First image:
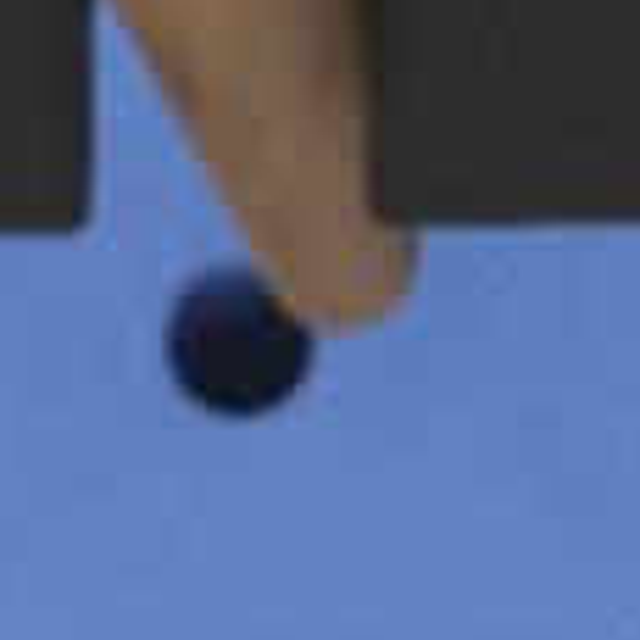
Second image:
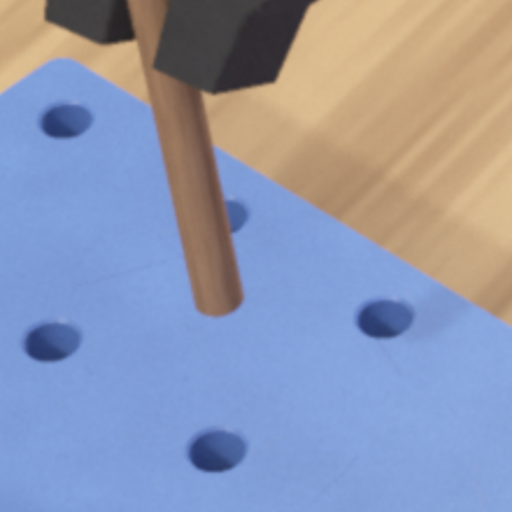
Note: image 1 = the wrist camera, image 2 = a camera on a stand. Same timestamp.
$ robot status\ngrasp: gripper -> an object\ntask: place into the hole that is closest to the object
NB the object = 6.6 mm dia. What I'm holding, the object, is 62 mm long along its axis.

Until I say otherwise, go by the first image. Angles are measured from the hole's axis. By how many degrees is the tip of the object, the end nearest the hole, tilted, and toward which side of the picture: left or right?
5.5° to the right
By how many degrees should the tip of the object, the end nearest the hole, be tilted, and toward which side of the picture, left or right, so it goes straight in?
5.5° to the left
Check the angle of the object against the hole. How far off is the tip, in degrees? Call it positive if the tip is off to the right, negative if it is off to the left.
+5.5°
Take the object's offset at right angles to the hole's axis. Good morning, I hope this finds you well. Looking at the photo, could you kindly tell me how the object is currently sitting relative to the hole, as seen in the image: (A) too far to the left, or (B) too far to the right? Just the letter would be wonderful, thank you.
B
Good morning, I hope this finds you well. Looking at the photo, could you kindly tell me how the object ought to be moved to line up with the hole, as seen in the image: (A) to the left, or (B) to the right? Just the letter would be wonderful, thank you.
A
